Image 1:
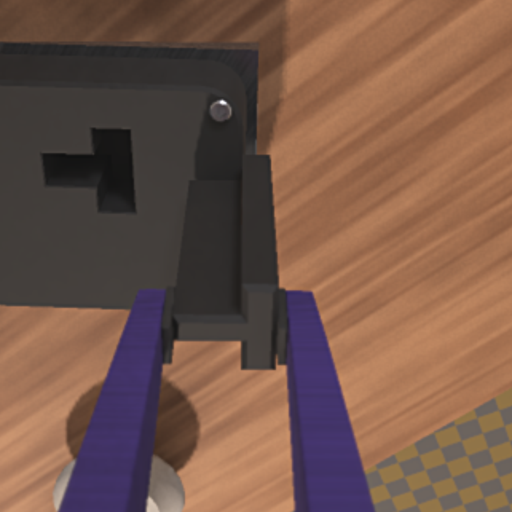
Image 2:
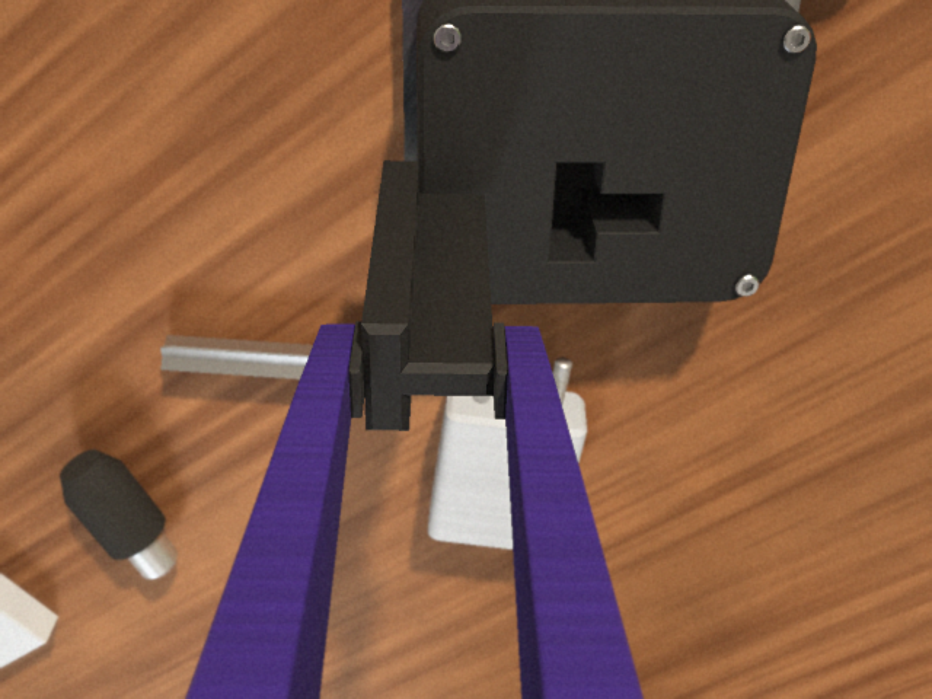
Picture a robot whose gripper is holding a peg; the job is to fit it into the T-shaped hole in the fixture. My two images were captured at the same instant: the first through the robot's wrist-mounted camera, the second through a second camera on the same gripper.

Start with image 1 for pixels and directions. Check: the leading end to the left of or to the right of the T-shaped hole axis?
right
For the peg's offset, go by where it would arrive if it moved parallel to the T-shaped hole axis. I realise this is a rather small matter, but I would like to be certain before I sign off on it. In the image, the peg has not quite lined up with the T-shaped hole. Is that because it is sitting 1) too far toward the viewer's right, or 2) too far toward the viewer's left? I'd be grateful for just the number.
1
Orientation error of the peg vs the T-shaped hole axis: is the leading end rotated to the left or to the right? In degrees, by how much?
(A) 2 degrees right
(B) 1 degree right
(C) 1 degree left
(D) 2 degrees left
D
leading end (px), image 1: [229, 189]
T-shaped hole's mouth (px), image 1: [88, 171]
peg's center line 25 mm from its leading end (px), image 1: [228, 236]
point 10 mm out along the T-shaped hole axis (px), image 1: [80, 187]
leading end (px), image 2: [434, 204]
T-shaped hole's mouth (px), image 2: [607, 214]
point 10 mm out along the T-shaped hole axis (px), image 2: [615, 236]
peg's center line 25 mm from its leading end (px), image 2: [432, 263]
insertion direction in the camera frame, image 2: [-0.05, -0.56, 0.82]
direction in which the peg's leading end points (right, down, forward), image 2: [-0.01, -0.55, 0.83]
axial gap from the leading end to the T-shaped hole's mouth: 1.7 mm
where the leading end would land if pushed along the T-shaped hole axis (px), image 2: [434, 201]
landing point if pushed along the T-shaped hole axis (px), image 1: [229, 186]
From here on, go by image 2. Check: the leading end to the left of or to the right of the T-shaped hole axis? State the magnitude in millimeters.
left, 34.8 mm
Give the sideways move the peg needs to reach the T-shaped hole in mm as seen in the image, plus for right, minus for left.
+34.8 mm
